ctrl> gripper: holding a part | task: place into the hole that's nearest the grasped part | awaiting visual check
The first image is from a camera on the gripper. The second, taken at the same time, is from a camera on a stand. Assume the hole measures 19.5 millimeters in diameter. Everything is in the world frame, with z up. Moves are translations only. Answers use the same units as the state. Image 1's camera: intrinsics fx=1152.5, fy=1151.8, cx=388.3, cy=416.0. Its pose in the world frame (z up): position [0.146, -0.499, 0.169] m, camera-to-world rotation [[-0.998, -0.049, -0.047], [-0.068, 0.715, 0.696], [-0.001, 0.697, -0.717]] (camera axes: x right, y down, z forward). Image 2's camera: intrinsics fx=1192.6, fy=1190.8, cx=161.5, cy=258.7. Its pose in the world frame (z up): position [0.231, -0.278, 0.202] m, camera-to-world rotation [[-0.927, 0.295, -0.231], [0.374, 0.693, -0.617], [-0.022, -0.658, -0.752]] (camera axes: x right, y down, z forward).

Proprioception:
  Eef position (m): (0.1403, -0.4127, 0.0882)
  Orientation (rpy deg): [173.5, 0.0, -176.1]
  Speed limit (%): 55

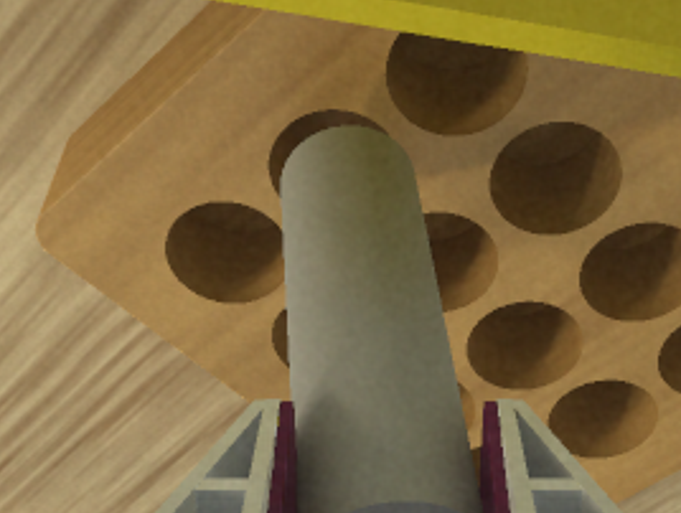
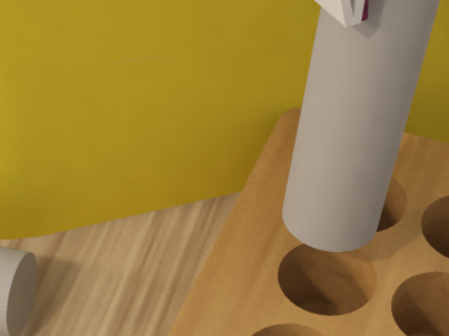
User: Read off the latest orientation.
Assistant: [173.5, 0.0, -176.1]
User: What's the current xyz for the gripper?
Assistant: (0.1403, -0.4127, 0.0882)
